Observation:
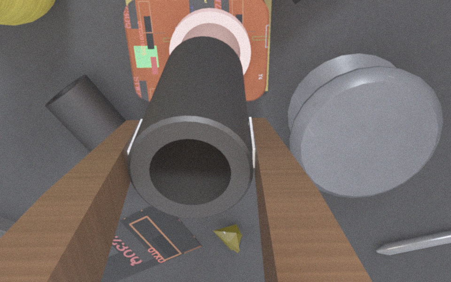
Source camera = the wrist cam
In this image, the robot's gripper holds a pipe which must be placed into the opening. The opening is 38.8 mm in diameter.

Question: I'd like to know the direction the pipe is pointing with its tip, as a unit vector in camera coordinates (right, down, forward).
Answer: [0.00, -0.52, 0.85]
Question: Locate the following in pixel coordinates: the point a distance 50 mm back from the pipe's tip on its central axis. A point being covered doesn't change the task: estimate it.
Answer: (197, 125)
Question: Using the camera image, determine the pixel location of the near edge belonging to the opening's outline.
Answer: (214, 23)
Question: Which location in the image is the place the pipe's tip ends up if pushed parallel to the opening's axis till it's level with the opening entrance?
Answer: (209, 39)
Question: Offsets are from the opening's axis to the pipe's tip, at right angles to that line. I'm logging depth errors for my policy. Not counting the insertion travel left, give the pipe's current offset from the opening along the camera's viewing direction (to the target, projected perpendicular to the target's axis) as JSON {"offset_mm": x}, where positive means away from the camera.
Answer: {"offset_mm": -8.9}
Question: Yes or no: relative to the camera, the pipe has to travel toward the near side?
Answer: No
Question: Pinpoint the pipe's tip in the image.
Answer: (204, 75)
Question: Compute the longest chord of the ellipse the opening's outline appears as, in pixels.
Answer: 61 px
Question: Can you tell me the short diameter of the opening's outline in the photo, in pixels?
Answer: 59 px
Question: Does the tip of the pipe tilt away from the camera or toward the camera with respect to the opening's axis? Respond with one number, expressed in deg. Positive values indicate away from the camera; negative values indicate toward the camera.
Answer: 0
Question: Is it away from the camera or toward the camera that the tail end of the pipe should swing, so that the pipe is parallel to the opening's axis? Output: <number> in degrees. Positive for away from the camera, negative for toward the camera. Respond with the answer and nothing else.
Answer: 0
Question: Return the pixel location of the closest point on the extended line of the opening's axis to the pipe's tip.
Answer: (205, 92)
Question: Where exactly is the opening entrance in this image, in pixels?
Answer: (210, 53)
